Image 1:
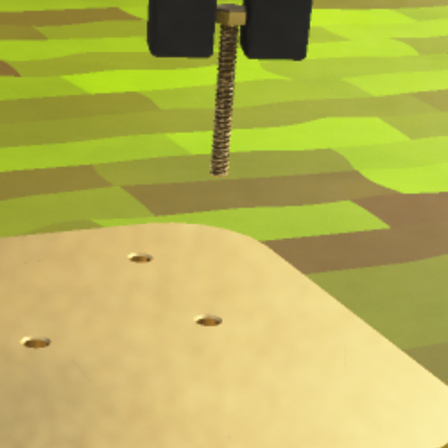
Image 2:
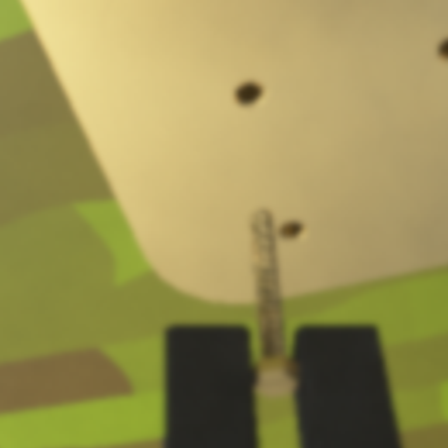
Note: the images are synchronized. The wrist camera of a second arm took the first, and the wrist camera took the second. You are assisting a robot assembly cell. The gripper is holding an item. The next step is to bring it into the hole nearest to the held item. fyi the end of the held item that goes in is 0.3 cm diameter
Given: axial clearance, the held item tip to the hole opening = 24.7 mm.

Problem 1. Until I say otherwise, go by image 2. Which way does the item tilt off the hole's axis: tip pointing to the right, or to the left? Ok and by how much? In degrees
0 degrees

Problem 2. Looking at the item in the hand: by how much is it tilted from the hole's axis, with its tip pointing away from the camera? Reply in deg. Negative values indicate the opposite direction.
0
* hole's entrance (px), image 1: [208, 320]
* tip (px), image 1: [218, 174]
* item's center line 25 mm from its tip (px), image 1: [230, 12]
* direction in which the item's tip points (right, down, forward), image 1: [-0.06, 0.85, 0.52]
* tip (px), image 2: [261, 215]
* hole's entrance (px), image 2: [250, 94]
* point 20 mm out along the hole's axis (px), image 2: [259, 188]
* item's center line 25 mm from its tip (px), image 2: [275, 379]
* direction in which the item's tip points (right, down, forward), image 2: [0.00, -0.72, 0.70]
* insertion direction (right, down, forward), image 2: [0.00, -0.72, 0.69]
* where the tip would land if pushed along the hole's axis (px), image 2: [248, 96]
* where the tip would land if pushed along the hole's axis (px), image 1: [208, 319]
